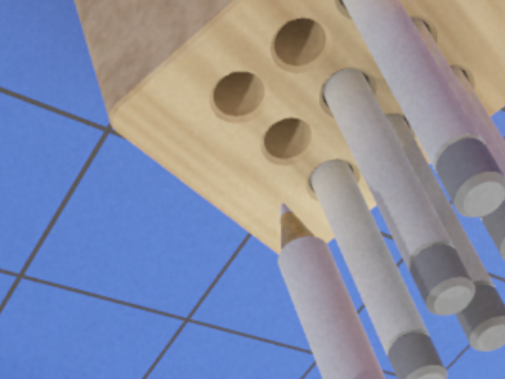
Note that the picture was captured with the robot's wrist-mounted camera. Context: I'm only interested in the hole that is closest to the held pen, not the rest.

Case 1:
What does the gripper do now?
It's lined up and straight, so push it straight in.
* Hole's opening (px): (240, 97)
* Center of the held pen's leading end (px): (282, 205)
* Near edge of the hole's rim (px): (231, 76)
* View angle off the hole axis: 37.5°

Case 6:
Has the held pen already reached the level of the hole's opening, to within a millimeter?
No
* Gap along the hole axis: 30.3 mm
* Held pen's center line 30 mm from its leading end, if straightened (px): (336, 335)
